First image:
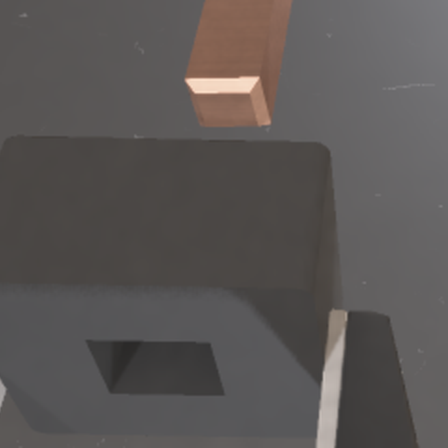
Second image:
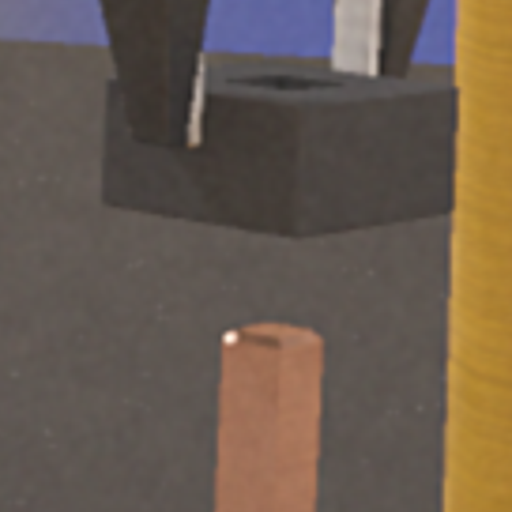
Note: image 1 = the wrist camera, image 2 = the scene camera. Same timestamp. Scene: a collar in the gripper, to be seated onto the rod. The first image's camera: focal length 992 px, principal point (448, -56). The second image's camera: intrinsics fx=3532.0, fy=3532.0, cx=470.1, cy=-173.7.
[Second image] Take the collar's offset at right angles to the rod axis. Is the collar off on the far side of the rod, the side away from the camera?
Yes
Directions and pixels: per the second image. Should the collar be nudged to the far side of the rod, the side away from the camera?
No
